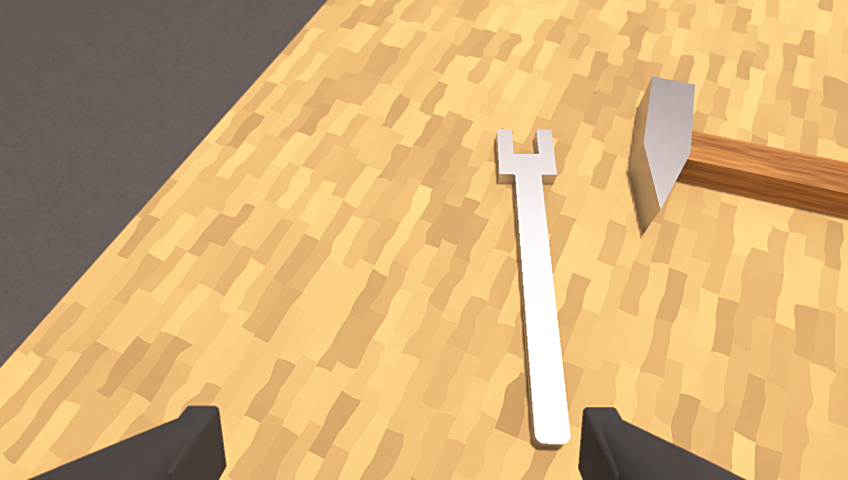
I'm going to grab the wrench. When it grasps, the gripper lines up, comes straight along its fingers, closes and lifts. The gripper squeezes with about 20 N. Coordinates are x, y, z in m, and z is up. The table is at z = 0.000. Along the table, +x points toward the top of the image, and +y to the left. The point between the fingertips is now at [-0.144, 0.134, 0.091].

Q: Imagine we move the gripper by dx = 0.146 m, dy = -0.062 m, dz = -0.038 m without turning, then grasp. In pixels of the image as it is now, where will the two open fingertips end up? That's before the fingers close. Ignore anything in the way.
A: [438, 129] and [641, 127]

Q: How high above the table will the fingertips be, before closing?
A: 0.053 m

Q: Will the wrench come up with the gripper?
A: No
